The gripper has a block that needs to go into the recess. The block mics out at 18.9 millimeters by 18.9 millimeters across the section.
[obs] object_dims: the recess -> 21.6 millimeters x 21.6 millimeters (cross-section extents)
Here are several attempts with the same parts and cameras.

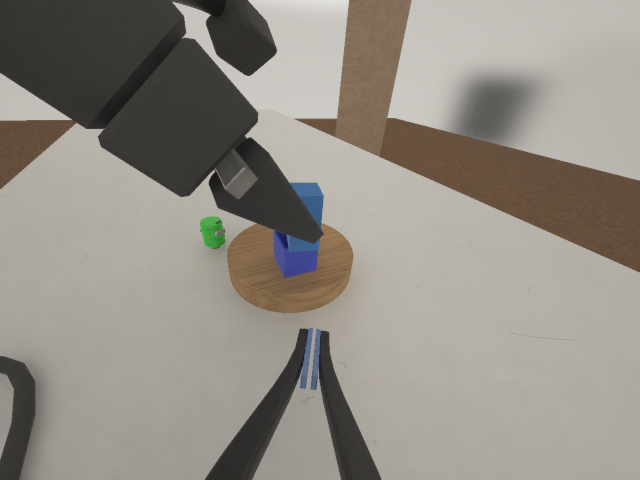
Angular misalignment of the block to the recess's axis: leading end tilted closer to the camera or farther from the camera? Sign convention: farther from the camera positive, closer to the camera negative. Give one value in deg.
0.0
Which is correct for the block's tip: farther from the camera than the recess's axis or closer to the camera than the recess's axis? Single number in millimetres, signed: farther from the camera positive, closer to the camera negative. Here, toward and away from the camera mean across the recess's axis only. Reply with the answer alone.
-9
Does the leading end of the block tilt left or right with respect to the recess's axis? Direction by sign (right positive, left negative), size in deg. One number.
0.0
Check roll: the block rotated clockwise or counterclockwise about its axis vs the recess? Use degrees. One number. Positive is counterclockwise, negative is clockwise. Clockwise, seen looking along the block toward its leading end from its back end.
-13.8

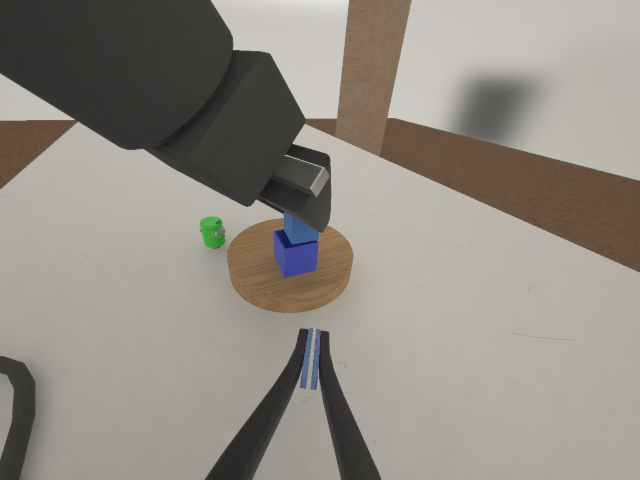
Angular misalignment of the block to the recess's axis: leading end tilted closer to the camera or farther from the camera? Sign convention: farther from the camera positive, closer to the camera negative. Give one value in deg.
0.0
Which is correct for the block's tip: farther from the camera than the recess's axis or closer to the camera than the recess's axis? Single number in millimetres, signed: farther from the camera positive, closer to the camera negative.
2
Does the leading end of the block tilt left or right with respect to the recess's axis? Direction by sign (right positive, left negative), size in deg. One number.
0.0
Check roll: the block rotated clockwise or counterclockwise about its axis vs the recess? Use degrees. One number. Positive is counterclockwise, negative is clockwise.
-2.2

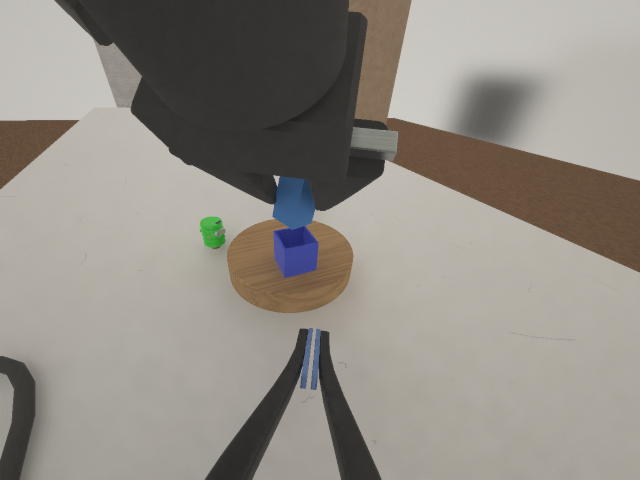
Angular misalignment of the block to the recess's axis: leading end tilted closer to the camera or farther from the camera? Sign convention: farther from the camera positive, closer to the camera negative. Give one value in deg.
-4.2
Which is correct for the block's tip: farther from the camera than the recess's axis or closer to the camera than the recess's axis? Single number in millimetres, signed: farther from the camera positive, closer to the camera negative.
2
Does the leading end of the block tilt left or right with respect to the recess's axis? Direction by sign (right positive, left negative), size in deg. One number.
-11.1
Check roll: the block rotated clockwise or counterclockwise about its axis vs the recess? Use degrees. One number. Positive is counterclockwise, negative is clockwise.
25.8

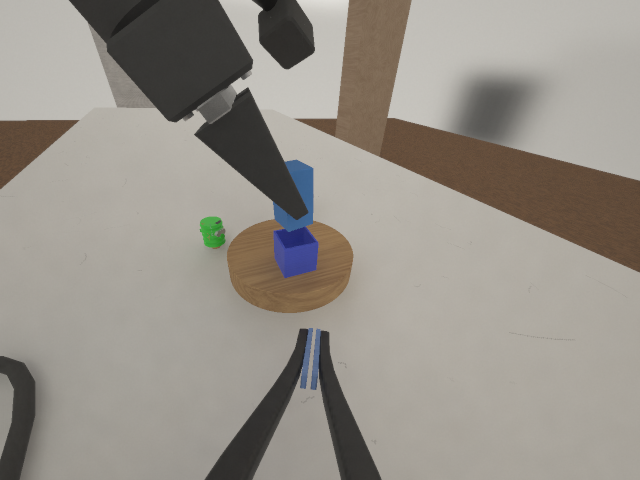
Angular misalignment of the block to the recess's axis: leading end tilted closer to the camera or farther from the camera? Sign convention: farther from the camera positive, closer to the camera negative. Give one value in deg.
0.0
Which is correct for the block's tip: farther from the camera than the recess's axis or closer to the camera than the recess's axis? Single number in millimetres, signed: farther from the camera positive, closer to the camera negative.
2
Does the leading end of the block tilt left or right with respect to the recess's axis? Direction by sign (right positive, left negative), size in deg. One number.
2.9
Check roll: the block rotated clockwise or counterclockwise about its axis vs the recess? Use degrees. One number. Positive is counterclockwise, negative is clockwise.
9.8

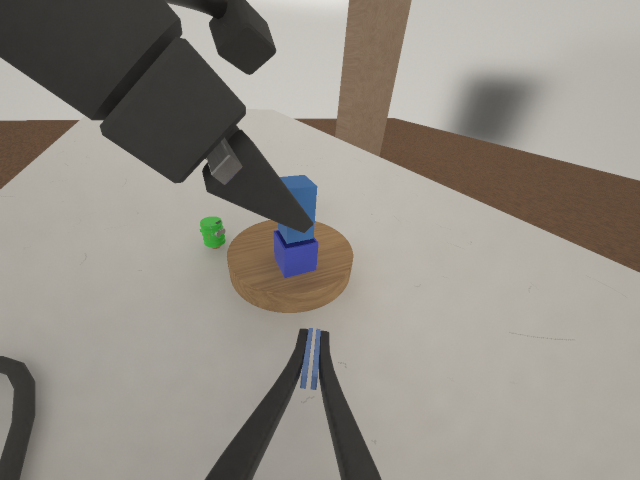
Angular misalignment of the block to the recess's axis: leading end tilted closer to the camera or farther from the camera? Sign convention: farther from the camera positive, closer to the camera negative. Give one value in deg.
0.0
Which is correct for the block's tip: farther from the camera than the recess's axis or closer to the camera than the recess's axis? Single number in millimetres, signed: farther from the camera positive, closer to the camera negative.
0
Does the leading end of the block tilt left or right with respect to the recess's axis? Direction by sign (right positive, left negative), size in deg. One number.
0.0
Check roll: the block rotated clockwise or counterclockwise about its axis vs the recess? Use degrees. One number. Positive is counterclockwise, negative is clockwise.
0.0

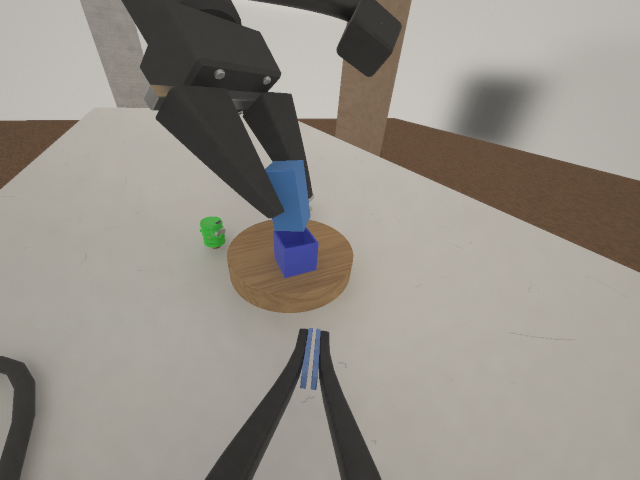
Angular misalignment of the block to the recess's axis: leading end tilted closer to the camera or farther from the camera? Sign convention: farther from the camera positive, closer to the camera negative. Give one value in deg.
-1.6
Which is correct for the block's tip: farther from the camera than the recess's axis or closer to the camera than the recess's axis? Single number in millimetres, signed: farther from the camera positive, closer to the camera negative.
-4
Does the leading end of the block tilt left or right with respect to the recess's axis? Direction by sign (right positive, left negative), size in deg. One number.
9.6

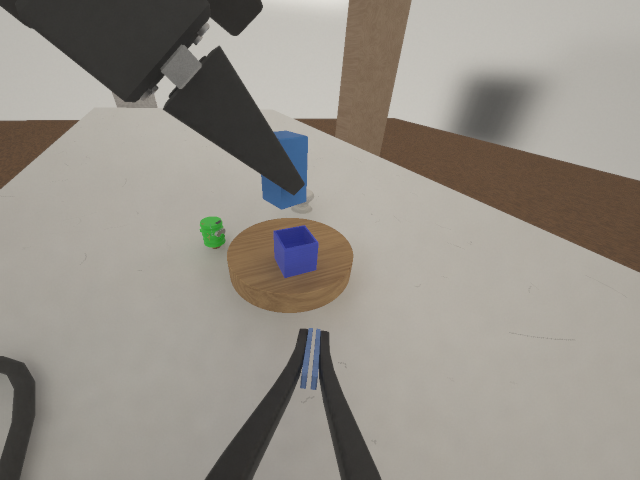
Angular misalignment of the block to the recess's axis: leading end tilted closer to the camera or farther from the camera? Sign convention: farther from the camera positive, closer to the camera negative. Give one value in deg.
-2.0
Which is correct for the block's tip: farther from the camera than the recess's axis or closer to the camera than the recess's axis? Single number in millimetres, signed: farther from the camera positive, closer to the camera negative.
-3
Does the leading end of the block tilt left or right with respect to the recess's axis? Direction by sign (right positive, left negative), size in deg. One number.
0.7
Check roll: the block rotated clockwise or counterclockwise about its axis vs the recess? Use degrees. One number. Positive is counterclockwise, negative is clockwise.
18.6

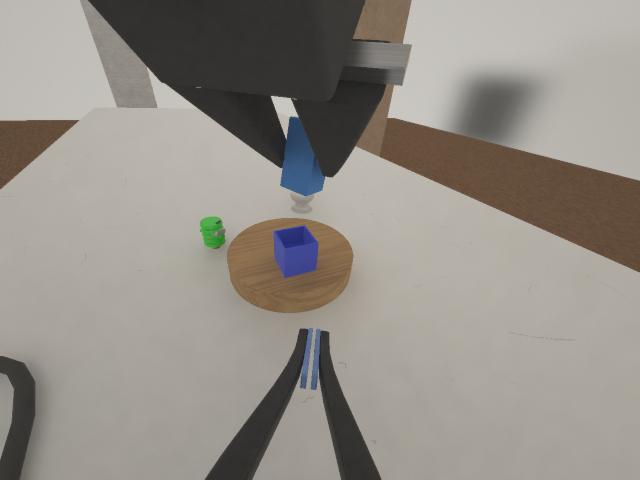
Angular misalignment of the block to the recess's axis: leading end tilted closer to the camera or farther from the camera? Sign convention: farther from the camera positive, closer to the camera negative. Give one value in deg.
-3.7
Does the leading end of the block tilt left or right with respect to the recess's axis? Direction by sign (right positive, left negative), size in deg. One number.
-8.3
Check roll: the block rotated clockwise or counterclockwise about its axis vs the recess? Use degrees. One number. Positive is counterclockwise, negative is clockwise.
34.5
